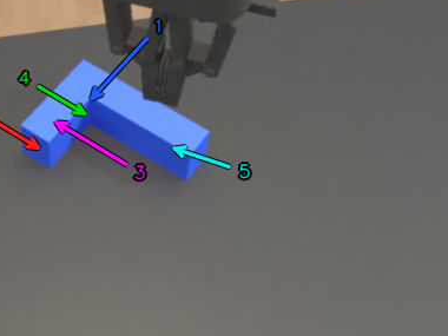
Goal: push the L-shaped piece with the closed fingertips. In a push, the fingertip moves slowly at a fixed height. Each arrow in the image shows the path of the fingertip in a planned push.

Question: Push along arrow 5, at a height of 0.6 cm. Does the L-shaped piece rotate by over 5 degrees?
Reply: No
